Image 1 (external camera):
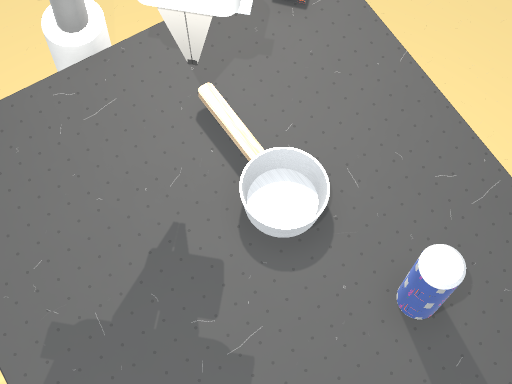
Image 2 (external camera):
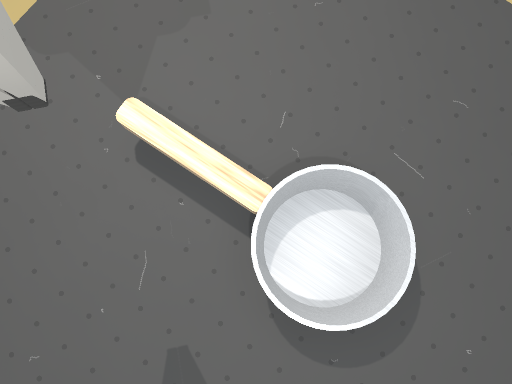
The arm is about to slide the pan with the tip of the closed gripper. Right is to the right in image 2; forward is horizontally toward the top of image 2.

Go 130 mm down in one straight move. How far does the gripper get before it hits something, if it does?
All the way
